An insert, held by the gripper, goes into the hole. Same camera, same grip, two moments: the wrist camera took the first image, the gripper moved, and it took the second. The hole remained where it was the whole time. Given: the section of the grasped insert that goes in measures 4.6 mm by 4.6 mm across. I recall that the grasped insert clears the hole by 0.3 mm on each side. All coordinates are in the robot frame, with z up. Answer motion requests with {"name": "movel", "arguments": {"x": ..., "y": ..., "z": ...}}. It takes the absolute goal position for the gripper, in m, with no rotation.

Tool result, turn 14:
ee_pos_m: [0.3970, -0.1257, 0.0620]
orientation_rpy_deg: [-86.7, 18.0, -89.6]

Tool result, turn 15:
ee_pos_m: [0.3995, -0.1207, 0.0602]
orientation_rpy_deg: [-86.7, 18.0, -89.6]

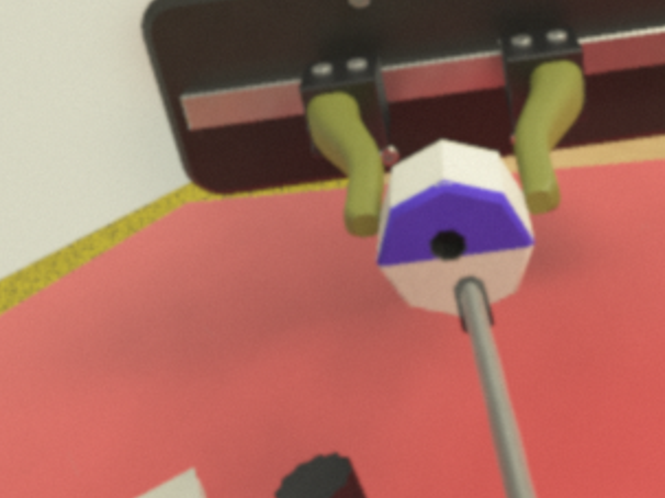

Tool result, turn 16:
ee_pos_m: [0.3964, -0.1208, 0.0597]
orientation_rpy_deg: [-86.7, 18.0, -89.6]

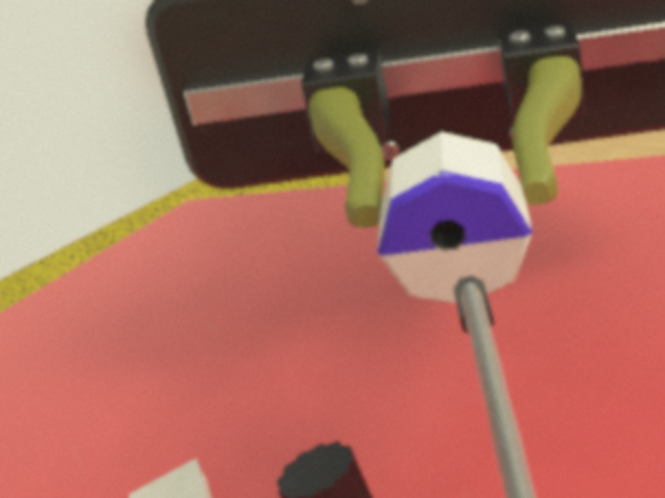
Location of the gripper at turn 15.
[0.3995, -0.1207, 0.0602]
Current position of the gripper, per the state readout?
[0.3964, -0.1208, 0.0597]
